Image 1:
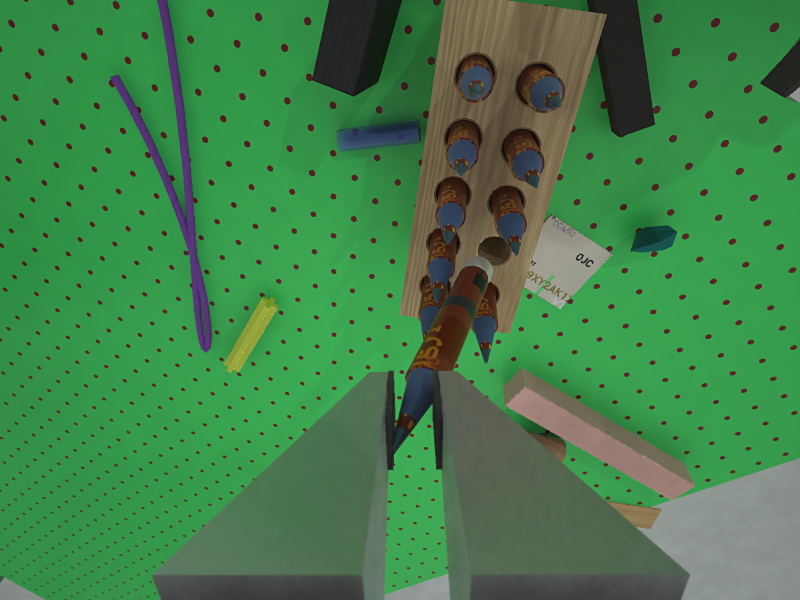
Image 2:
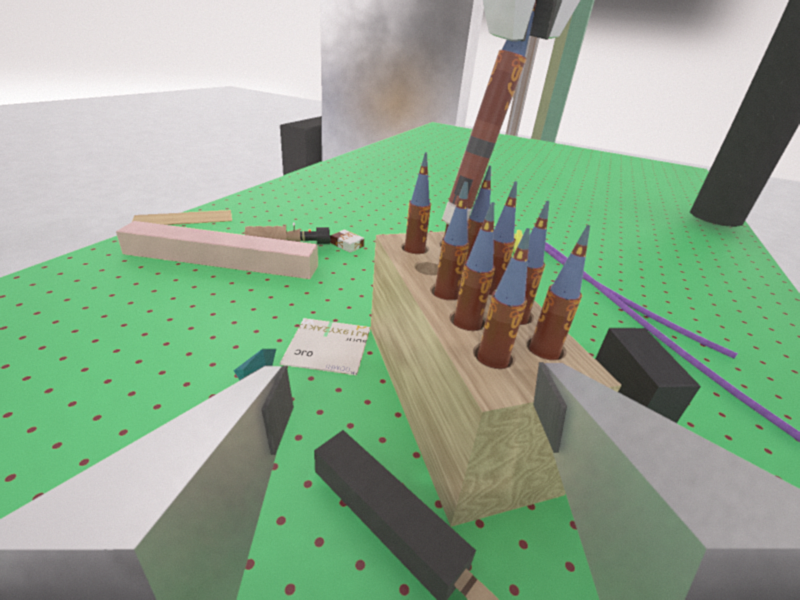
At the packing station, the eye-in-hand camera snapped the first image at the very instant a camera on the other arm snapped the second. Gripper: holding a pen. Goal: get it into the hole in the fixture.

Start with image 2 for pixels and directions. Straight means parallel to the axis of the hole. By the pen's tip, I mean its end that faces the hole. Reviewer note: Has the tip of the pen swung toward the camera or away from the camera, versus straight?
The tip has swung 7° toward the camera.
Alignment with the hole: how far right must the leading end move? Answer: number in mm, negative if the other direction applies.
-7
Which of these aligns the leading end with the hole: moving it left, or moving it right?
Left
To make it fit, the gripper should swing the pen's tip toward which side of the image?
Right
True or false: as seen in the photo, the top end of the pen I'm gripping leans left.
False
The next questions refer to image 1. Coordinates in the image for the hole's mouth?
(494, 252)
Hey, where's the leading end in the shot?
(478, 268)
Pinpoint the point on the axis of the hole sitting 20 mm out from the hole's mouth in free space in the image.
(496, 274)
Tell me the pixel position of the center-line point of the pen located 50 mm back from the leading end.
(441, 347)
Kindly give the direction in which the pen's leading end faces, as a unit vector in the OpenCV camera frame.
[0.34, -0.49, 0.80]
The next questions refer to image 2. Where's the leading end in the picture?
(453, 223)
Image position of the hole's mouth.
(429, 267)
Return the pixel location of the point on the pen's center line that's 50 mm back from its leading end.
(496, 99)
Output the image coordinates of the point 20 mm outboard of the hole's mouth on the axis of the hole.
(435, 226)
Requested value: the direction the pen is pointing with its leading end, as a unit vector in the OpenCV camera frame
[-0.27, 0.86, 0.44]
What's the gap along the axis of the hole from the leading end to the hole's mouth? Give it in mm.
22 mm
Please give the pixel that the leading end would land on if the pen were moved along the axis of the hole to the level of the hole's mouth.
(446, 268)
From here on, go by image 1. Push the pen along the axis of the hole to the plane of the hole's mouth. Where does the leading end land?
(477, 243)
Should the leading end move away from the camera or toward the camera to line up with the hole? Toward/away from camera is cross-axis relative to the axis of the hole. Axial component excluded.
Away
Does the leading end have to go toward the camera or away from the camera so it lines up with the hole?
Away
